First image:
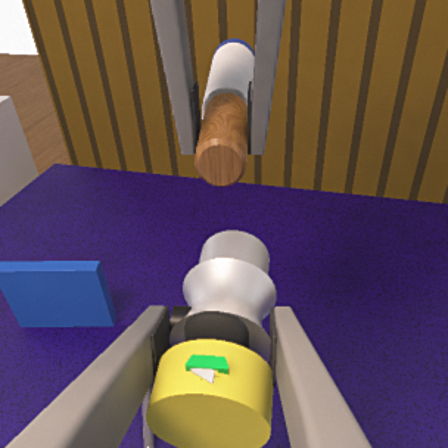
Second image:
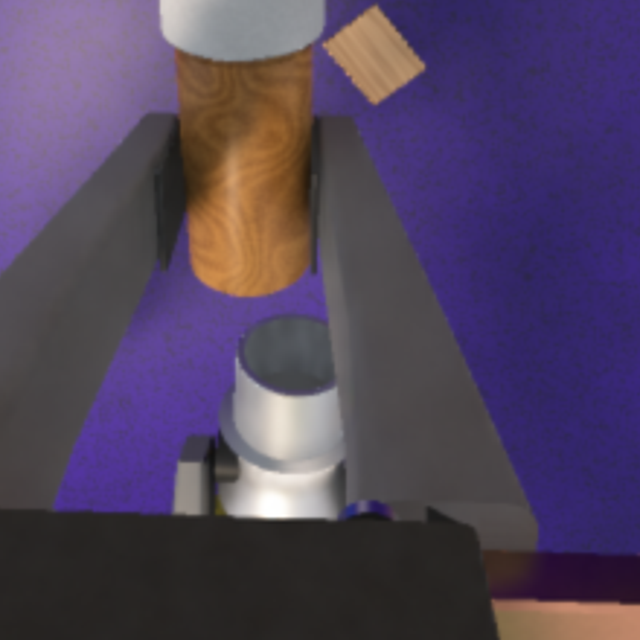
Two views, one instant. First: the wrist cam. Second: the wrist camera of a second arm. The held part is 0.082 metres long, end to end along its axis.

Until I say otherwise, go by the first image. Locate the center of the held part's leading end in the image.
x=235, y=258
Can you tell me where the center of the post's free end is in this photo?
x=220, y=165
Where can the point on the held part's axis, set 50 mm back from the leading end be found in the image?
x=220, y=348
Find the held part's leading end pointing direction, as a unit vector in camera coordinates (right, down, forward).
[0.11, -0.76, 0.64]
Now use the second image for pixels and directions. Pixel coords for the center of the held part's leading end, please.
x=295, y=352
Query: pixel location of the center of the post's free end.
x=250, y=264
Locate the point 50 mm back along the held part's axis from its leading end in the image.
x=285, y=484
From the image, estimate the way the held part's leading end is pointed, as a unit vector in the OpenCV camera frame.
[0.04, -0.84, -0.54]
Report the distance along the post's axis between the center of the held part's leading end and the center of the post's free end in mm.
42 mm
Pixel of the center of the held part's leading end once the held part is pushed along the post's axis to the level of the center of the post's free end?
x=295, y=212
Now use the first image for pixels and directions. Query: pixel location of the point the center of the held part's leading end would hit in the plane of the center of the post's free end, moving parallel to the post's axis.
x=239, y=201
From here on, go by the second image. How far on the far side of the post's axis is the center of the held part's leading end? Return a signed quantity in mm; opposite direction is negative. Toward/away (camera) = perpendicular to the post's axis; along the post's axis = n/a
19
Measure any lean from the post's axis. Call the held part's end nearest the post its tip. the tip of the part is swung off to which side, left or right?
right
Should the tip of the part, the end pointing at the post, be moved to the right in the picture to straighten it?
No
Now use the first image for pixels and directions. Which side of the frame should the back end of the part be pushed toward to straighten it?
Right
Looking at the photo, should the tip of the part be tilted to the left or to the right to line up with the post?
To the left.
